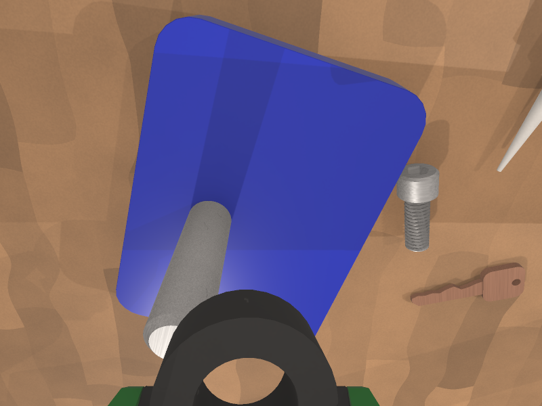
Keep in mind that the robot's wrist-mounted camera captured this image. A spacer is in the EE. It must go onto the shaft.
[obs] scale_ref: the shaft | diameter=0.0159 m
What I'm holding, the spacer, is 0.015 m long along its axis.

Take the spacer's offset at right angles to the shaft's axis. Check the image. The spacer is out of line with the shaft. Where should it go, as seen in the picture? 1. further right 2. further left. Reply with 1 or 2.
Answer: 2
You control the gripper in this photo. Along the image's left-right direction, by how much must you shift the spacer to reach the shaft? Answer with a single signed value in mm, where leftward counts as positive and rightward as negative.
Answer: +16 mm
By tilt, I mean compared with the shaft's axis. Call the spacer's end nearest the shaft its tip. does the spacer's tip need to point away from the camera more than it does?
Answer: no
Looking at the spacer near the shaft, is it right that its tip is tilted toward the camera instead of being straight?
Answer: No
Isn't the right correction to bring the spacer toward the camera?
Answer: No
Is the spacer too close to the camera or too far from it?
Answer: Too close
